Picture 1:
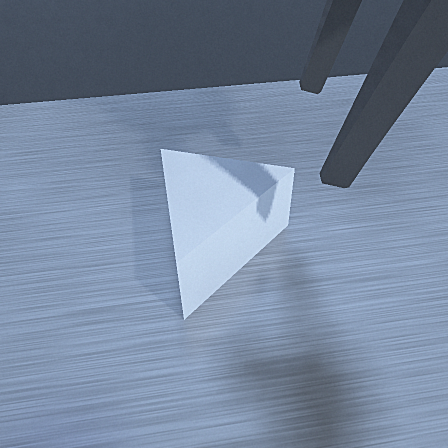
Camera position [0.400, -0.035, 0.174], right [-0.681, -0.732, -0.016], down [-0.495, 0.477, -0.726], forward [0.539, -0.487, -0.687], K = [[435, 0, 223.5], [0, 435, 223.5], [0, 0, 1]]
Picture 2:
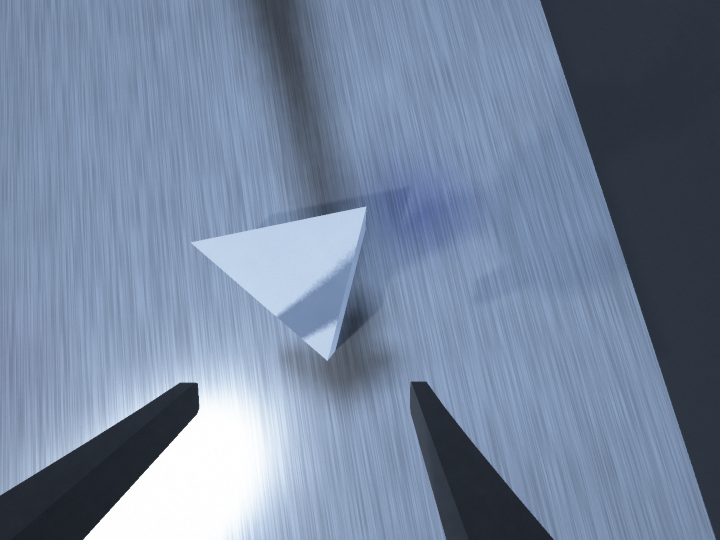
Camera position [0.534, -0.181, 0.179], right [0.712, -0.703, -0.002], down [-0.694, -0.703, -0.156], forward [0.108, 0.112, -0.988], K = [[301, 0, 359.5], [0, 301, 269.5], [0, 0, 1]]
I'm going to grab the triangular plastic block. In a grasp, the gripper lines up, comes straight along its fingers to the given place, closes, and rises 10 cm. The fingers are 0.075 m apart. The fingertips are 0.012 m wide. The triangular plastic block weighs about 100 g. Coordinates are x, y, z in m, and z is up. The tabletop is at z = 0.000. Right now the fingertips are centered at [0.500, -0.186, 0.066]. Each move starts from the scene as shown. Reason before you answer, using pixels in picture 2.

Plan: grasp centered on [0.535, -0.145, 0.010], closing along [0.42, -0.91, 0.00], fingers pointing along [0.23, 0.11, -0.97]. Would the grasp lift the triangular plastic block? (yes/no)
Open fingertips: [256, 248] and [379, 293]
Their height above the table: 0.010 m
Way in: a finger hits the triangular plastic block at [223, 259].
Answer: no

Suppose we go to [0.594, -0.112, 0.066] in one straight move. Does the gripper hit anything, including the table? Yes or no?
Path of the gripper's tip: [304, 395] to [347, 95]
Height above the table: 0.066 m to 0.066 m
Nothing is in the way.
Answer: No

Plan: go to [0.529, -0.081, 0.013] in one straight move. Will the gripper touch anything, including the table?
Path of the gripper's tip: [304, 395] to [234, 199]
Height above the table: 0.066 m to 0.013 m
After 0.057 m, a finger hits the triangular plastic block at [345, 289].
Answer: Yes.
